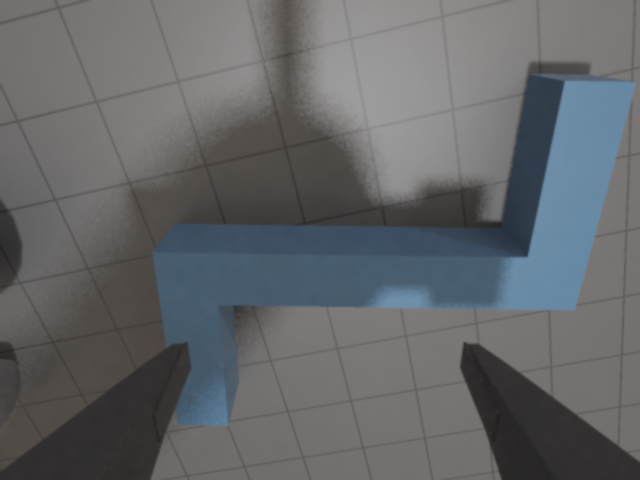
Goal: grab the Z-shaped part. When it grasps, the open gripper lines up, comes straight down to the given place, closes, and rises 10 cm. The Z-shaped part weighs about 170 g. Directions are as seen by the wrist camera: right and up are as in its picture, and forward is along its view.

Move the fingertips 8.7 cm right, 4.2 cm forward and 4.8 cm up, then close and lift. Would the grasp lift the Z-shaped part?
Yes

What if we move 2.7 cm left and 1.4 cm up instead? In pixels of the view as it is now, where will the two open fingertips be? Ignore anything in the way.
[103, 311] and [374, 311]

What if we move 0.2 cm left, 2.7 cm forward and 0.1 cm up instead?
[204, 334] and [434, 334]

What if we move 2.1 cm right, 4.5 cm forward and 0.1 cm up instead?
[270, 326] and [478, 326]

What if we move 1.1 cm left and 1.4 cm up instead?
[153, 311] and [424, 310]

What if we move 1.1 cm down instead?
[189, 389] and [461, 389]

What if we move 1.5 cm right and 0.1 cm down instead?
[237, 358] and [508, 358]

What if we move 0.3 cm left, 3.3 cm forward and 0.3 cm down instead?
[206, 341] and [428, 341]

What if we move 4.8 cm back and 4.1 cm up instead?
[128, 219] and [528, 218]
